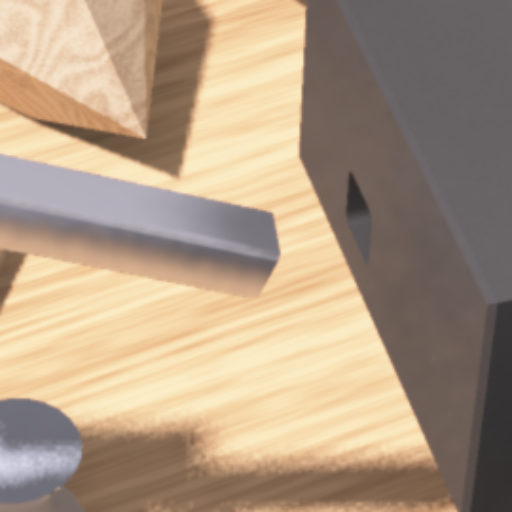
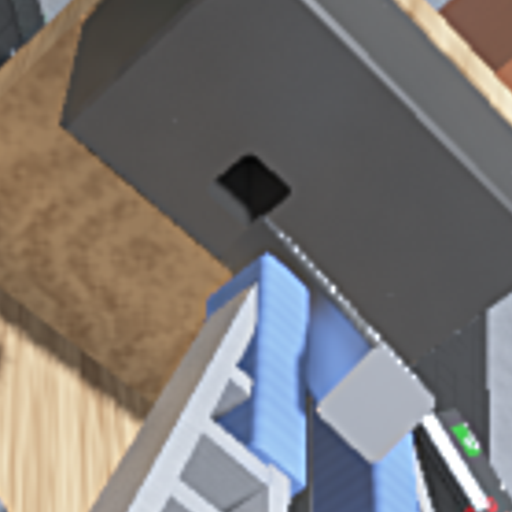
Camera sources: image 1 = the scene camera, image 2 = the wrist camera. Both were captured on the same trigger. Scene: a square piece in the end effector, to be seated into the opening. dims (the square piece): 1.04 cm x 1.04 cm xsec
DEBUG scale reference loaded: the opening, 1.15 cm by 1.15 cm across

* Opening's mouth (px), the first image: [358, 217]
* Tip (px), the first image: [263, 255]
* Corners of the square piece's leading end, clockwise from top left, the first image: [272, 208], [281, 256], [254, 303], [246, 255]
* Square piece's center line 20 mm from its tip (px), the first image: [141, 230]
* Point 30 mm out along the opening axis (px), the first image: [171, 254]
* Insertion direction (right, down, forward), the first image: [0.95, -0.16, 0.28]
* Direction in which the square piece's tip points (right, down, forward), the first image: [0.90, 0.22, 0.38]
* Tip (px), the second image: [262, 256]
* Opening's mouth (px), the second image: [249, 190]
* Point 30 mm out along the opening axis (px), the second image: [248, 288]
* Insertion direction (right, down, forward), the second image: [-0.03, -0.62, 0.78]
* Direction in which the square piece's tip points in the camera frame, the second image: [-0.19, -0.28, 0.94]
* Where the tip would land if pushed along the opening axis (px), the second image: [261, 205]
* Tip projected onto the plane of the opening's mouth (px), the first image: [366, 235]
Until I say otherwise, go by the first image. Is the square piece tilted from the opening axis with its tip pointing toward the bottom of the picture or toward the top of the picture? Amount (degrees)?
21 deg down
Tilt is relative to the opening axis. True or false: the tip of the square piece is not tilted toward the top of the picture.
True
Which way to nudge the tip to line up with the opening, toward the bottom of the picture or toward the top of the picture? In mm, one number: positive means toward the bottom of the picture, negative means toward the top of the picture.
-3
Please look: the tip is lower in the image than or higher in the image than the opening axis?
Lower
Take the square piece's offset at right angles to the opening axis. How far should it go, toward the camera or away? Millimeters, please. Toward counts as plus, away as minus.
-2 mm
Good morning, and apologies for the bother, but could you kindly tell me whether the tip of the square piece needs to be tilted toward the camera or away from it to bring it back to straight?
Toward
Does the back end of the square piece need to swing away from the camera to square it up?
Yes
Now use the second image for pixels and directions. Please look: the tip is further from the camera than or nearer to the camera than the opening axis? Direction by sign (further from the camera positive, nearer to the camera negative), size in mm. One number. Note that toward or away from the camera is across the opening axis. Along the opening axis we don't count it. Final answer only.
3
